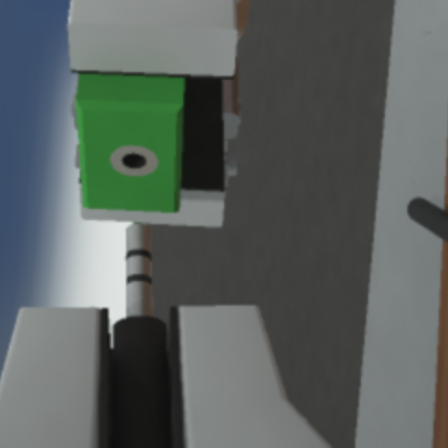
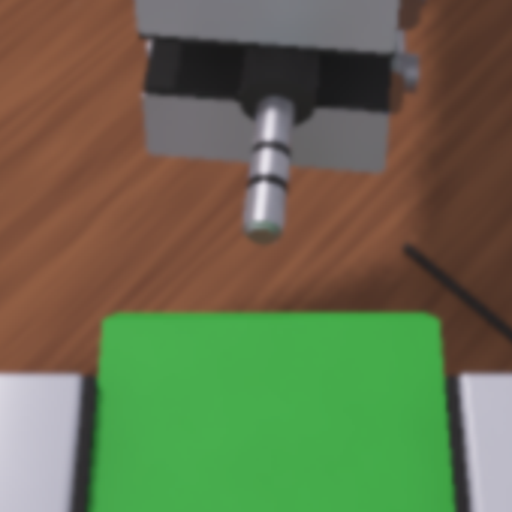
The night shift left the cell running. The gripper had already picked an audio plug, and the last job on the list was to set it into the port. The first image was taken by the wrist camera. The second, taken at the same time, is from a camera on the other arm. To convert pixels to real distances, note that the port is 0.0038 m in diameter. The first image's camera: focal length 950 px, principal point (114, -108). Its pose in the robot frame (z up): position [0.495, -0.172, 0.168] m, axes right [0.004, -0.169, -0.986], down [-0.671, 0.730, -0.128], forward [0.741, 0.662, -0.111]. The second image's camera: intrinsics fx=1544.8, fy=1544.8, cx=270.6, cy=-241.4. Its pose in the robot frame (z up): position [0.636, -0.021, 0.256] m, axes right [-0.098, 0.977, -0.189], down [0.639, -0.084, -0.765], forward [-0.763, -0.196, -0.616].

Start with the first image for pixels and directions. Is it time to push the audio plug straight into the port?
No. Swing the audio plug's rear end 4.1 degrees left and 5.2 degrees towards the camera, pivoting on its leading end. Shift the audio plug 1.2 mm left. Then slide it straight in.
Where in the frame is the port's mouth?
(134, 160)
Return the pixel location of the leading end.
(137, 226)
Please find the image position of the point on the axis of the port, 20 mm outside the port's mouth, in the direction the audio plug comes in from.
(125, 284)
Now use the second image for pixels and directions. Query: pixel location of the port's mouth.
(262, 357)
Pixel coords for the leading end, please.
(262, 236)
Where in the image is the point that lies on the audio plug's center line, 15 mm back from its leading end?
(277, 95)
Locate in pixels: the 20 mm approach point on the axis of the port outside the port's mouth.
(263, 139)
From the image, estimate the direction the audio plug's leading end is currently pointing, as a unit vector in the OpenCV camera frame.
[-0.09, 0.64, -0.76]
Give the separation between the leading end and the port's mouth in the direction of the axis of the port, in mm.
11.2
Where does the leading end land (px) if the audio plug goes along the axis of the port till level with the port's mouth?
(261, 364)
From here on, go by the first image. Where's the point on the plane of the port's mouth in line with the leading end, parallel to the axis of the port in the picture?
(141, 160)
